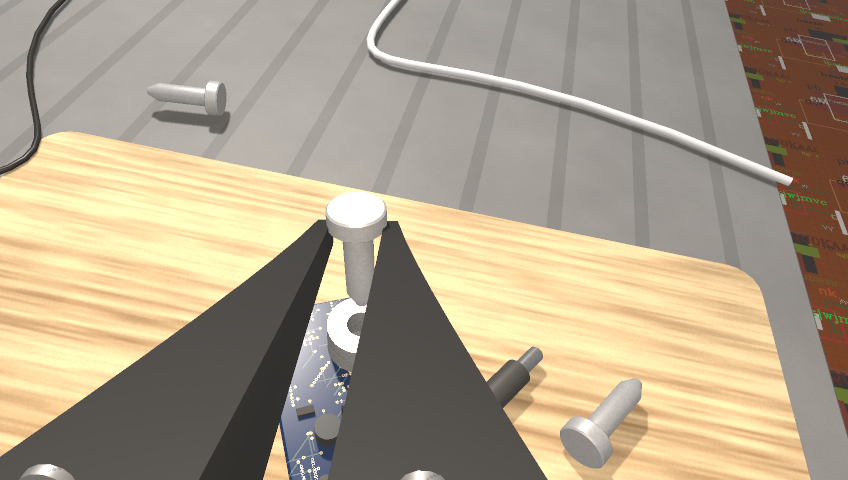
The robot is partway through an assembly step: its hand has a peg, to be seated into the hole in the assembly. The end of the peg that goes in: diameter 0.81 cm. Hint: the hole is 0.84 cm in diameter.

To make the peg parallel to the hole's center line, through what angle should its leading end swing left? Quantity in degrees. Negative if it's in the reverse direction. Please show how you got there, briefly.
Leading end at (362, 302)
30 mm back along its center line: (356, 218)
If it were straight, that would be at (365, 231)
The difference has a component of 9.5 px left
At about 3.98 px/mm, that's 9.5 / 3.98 = 2.4 mm
Its back end leans asin(2.4 / 30) = 5° that way, so its leading end points right
So: 5
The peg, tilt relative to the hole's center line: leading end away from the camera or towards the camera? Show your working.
Leading end at (362, 302)
30 mm back along its center line: (356, 218)
If it were straight, that would be at (365, 231)
The difference has a component of 14.5 px away from the camera
At about 2.88 px/mm, that's 14.5 / 2.88 = 5.0 mm
Its back end leans asin(5.0 / 30) = 10° that way, so its leading end points towards the camera
So: Towards
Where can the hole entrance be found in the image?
(360, 324)
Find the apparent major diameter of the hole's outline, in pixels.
28
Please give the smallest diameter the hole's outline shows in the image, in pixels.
23
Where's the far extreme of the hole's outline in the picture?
(361, 312)
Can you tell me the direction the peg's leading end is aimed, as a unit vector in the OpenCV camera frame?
[-0.02, 0.78, 0.62]
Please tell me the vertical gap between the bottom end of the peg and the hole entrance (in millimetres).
11.1
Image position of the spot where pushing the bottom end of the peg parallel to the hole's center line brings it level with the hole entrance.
(360, 324)
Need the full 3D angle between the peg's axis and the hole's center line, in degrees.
11
